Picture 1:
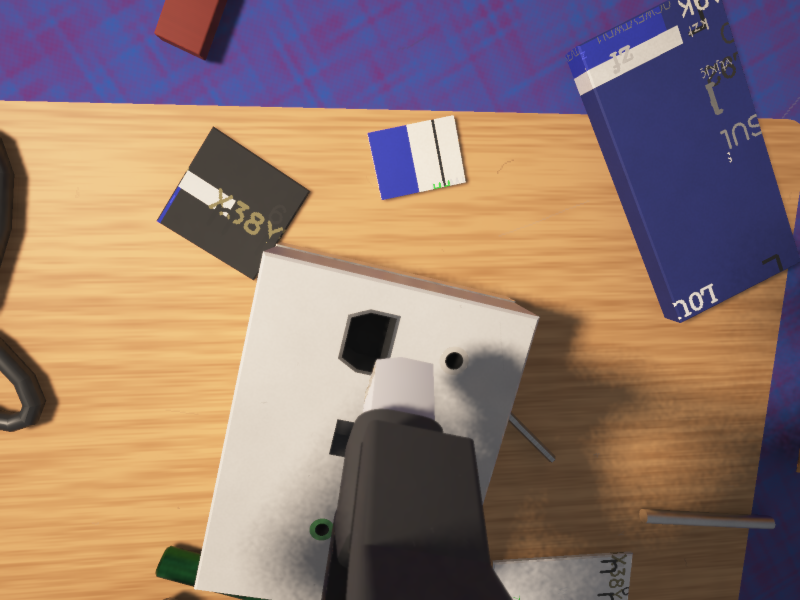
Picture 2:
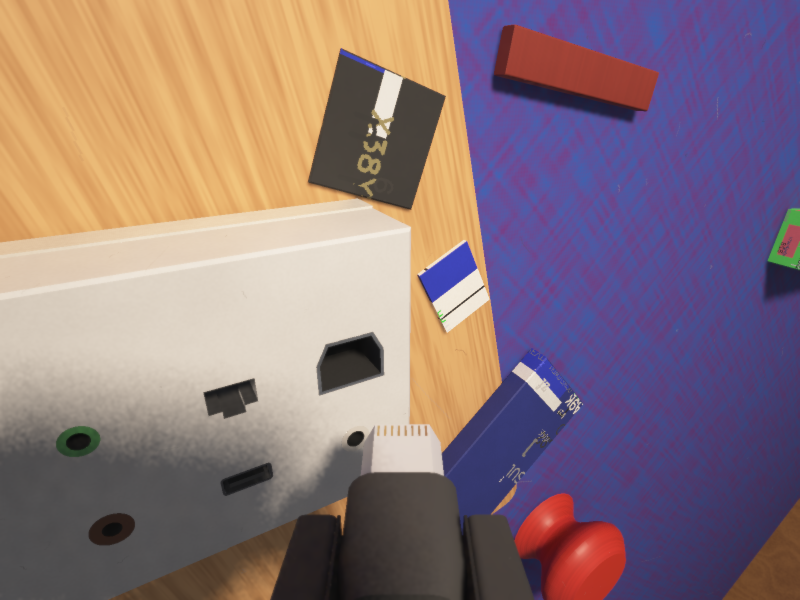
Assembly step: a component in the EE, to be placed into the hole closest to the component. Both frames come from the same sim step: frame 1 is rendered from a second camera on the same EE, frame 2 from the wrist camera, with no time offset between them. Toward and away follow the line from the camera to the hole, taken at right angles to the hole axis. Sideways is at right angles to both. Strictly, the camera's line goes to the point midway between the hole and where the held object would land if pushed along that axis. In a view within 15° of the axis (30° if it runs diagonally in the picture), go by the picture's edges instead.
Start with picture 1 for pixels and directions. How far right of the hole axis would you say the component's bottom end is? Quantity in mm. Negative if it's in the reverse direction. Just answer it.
+5.9

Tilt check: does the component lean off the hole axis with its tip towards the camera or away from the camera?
towards

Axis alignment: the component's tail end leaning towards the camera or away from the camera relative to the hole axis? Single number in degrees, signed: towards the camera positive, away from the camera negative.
-27

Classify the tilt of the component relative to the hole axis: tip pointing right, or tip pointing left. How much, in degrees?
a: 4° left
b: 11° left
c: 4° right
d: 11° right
d

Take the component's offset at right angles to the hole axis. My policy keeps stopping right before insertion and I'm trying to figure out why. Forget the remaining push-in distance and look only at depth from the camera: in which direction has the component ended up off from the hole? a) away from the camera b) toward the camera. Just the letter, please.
a

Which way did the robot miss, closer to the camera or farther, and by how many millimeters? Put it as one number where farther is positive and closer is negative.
+2.7 mm
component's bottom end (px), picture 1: (396, 381)
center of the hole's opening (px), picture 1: (368, 342)
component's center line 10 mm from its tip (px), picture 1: (394, 415)
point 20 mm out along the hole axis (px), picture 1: (370, 362)
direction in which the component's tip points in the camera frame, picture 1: [0.03, -0.62, 0.78]
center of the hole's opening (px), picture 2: (351, 362)
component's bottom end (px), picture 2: (402, 445)
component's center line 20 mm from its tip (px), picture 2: (402, 518)
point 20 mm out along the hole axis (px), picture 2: (383, 400)
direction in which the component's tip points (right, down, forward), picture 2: [0.00, -0.42, 0.91]
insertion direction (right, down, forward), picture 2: [-0.49, -0.37, 0.79]
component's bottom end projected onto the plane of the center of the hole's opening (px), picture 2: (351, 381)
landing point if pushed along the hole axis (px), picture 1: (388, 347)

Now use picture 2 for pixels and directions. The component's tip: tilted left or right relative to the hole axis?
right

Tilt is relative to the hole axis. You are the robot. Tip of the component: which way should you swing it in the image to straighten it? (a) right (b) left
b
